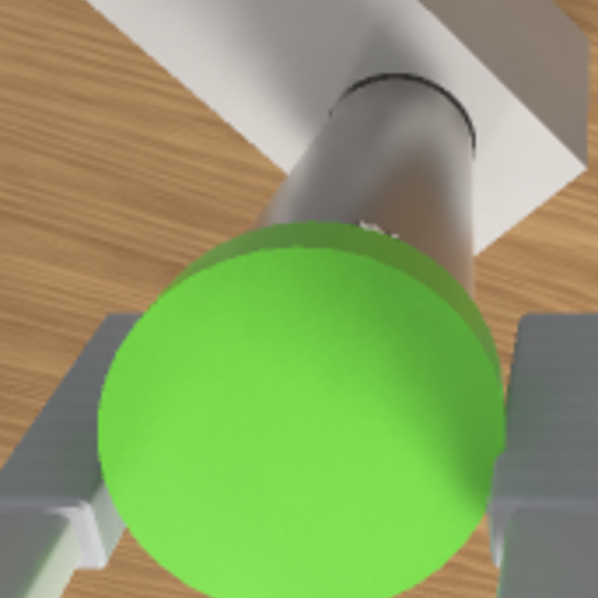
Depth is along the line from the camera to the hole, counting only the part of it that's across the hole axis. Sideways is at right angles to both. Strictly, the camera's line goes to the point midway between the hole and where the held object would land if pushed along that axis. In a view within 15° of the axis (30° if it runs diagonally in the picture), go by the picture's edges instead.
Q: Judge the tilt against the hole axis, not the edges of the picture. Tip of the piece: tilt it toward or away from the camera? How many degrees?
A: Toward, 17.8°
